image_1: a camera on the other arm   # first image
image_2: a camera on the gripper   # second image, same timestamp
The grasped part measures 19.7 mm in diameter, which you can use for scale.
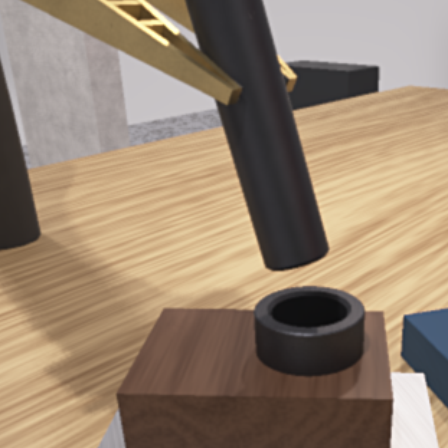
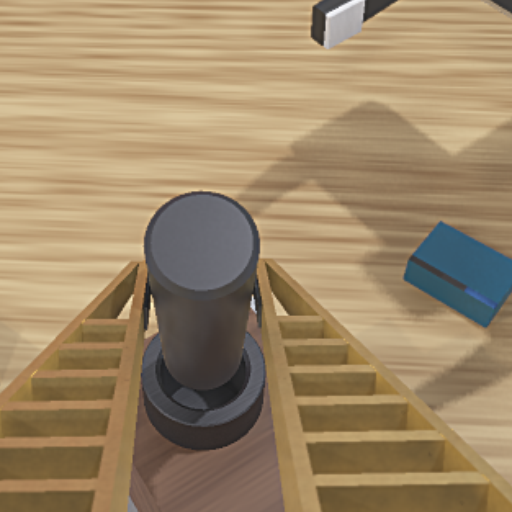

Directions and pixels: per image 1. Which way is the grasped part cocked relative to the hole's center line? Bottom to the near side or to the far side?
near side
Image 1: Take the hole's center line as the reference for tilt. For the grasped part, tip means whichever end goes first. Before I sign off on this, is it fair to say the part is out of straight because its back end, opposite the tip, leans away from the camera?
Yes
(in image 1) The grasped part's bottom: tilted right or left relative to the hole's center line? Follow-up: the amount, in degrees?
15° right
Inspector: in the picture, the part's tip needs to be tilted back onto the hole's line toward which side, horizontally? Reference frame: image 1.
Left
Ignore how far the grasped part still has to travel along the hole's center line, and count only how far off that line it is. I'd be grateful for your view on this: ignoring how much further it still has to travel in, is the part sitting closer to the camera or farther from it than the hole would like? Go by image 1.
farther
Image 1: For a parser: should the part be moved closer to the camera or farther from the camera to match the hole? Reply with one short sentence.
It should be moved closer to the camera.
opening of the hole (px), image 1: (309, 308)
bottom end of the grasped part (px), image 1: (298, 261)
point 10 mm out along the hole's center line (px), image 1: (309, 277)
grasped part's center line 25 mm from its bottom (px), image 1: (274, 177)
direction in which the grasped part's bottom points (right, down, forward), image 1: [0.26, 0.92, 0.28]
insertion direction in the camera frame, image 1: [0.01, 0.89, 0.45]
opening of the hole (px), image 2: (203, 367)
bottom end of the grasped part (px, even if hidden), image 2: (202, 351)
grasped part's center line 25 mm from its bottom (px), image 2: (202, 324)
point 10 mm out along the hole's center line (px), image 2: (202, 347)
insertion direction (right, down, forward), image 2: [0.01, 0.70, 0.72]
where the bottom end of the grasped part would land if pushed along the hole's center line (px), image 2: (203, 380)
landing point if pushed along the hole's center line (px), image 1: (299, 305)
